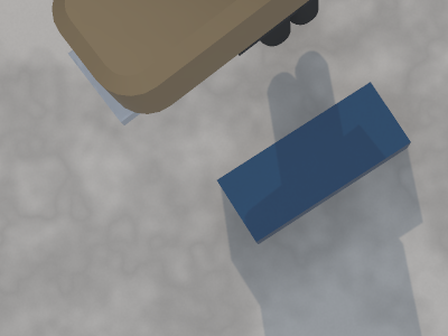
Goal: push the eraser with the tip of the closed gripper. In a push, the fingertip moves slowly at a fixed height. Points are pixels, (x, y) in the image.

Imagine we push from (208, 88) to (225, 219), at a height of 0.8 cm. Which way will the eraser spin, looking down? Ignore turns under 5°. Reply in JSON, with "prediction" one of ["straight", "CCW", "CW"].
{"prediction": "CCW"}
